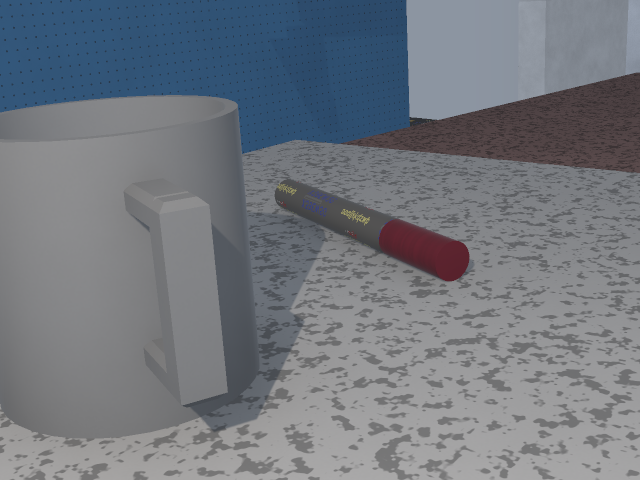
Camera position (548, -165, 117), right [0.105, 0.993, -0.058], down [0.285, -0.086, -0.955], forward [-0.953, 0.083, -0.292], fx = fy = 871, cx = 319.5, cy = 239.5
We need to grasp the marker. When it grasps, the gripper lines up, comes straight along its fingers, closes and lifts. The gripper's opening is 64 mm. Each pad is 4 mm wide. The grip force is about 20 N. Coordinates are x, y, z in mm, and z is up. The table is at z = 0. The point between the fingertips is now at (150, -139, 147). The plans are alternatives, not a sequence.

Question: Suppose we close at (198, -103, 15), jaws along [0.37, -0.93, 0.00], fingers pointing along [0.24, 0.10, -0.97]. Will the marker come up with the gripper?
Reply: No

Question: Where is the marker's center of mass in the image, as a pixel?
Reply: (358, 222)

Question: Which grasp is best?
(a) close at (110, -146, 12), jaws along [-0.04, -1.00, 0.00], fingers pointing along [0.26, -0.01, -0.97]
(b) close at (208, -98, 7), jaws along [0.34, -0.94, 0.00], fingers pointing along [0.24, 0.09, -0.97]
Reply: (b)

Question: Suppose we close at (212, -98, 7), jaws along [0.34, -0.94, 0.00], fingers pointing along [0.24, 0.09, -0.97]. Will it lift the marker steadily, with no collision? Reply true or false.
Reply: true

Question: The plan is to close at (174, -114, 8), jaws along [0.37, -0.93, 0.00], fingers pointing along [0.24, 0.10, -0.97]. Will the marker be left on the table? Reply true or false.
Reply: false

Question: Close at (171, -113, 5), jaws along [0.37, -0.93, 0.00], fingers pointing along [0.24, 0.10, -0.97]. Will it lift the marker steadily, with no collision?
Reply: Yes

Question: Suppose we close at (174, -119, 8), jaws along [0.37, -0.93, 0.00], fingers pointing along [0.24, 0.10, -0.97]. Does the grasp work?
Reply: Yes

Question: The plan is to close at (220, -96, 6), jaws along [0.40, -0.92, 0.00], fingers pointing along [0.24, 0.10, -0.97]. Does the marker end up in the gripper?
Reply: Yes
